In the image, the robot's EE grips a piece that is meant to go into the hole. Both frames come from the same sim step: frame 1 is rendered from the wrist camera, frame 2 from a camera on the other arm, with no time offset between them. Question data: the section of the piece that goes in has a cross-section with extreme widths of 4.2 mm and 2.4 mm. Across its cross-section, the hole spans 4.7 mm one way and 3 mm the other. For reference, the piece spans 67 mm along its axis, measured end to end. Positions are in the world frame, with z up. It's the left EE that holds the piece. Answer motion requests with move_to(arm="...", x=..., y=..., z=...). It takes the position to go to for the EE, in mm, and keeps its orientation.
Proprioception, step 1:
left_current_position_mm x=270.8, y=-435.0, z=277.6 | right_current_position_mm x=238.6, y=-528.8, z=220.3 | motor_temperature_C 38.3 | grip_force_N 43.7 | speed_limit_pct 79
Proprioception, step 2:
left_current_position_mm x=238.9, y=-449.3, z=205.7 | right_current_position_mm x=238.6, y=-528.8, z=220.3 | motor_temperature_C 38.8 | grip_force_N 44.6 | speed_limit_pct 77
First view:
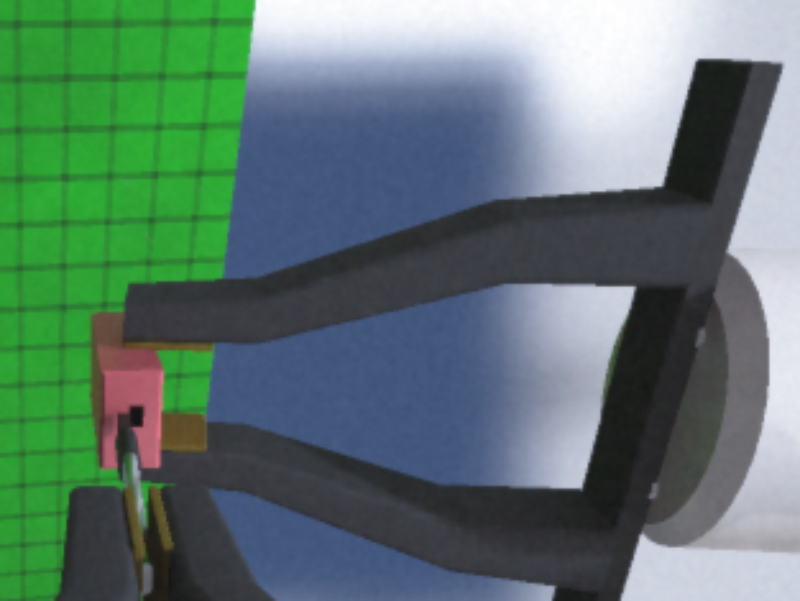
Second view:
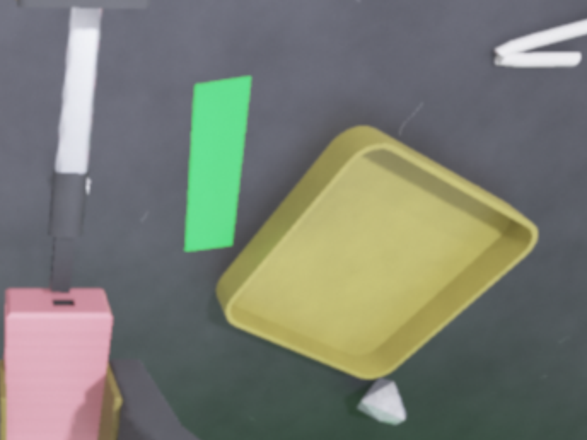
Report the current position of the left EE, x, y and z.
x=238.9, y=-449.3, z=205.7
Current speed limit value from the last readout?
77%
